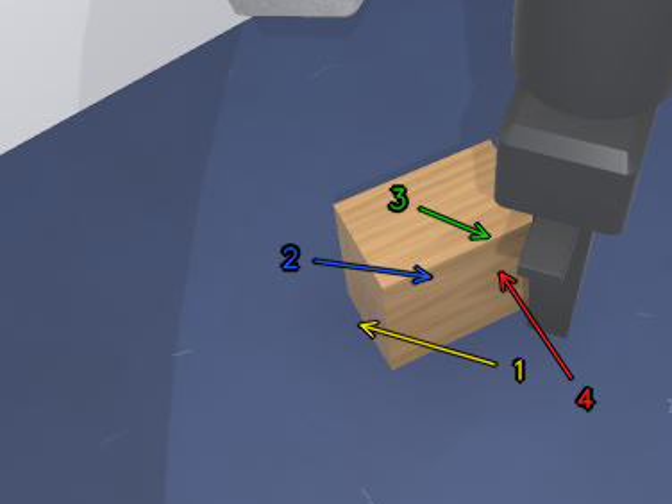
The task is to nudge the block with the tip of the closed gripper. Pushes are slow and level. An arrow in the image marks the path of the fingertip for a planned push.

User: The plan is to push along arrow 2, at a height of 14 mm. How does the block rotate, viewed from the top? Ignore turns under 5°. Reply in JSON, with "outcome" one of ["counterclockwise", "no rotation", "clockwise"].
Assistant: {"outcome": "counterclockwise"}
